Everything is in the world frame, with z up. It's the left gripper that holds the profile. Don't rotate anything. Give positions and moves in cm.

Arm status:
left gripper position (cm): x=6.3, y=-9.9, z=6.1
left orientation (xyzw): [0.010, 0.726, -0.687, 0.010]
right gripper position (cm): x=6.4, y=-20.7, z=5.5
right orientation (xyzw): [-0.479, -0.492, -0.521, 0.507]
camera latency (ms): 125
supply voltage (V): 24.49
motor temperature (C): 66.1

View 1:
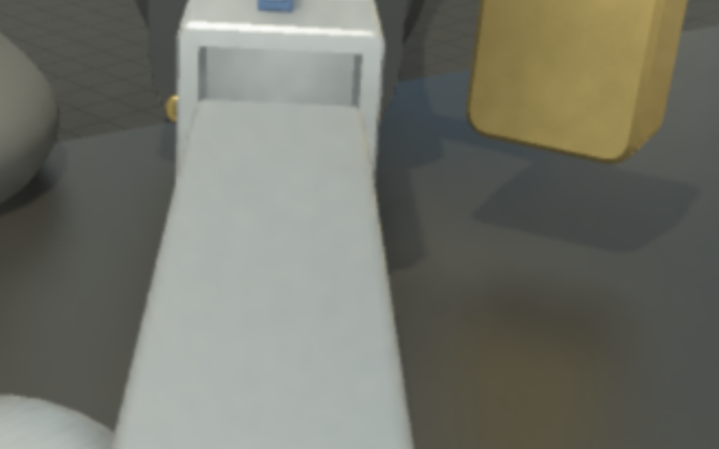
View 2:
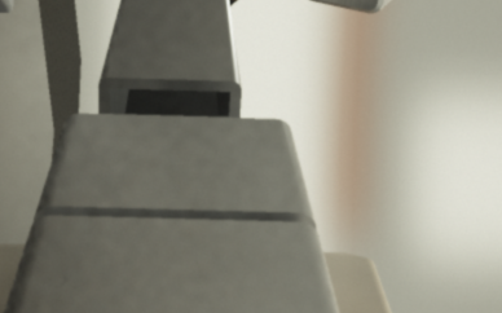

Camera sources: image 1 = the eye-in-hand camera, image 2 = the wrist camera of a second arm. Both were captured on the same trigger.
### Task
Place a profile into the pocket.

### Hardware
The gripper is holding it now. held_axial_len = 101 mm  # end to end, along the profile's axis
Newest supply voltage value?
24.49 V

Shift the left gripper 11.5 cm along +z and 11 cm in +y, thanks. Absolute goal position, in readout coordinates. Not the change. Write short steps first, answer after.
Now at x=6.3, y=-9.9, z=6.1
Move by x=0.0, y=11.0, z=11.5
x: 6.3 + 0.0 = 6.3
y: -9.9 + 11.0 = 1.1
z: 6.1 + 11.5 = 17.6
Final answer: x=6.3, y=1.1, z=17.6
